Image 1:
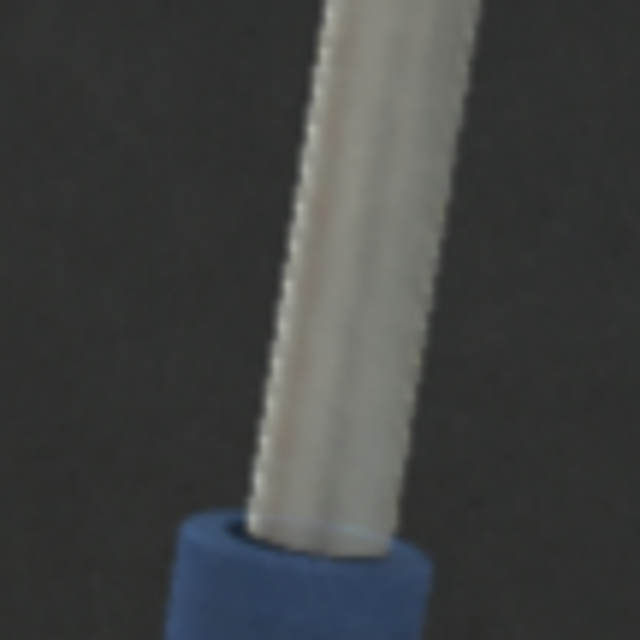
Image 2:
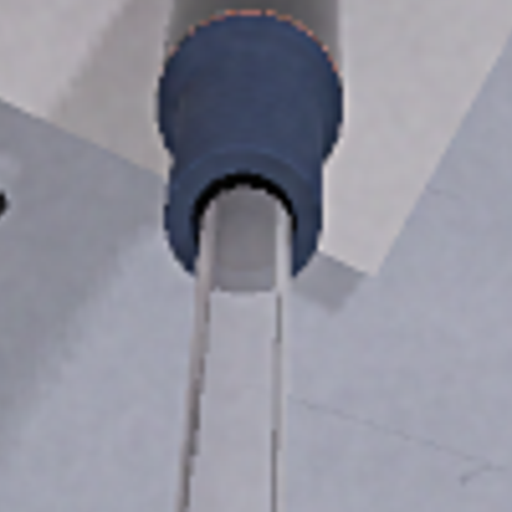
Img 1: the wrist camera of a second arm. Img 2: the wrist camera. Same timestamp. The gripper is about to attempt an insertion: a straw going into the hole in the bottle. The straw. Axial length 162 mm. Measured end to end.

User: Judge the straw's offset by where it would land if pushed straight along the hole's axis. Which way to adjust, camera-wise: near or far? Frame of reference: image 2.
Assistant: Near.
